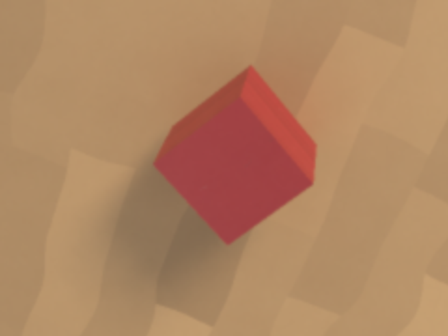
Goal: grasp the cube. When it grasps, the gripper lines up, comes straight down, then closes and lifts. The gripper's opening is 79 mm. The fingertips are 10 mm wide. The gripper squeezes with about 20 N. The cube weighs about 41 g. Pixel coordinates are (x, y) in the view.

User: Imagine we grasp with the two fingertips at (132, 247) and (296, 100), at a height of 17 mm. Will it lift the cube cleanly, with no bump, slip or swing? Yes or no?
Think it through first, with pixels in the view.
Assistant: Way in: clear.
The fingers overlap it by 19 mm from their tips.
Width at the pads: 35 mm
Once gripped, the pads press on it head-on.
Weight: about 41 g
Center of mass: (239, 154), 0 mm horizontally from the middle of where it's gripped
The pads can hold that.
Answer: Yes
